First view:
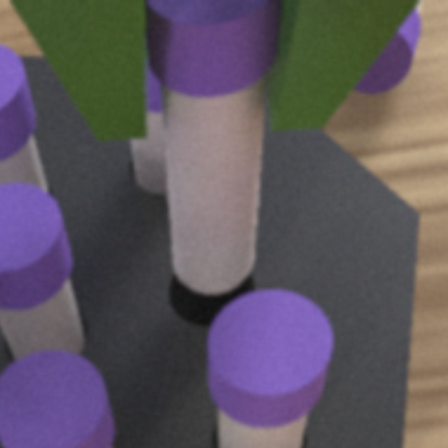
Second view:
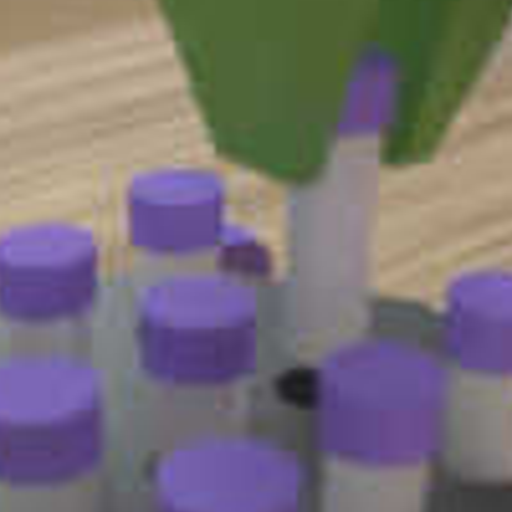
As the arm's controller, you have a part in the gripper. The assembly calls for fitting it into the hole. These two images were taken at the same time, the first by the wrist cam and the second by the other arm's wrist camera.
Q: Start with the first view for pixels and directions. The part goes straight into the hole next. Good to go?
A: Yes. It's lined up and straight, so push it straight in.
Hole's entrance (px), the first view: (211, 289)
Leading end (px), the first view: (213, 264)
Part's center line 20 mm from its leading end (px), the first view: (213, 139)
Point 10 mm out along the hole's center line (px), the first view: (210, 238)
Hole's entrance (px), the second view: (319, 387)
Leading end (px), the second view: (323, 350)
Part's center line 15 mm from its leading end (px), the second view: (330, 240)
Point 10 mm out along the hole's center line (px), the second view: (323, 317)
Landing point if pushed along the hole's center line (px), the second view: (321, 386)
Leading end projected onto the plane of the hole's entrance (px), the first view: (213, 289)
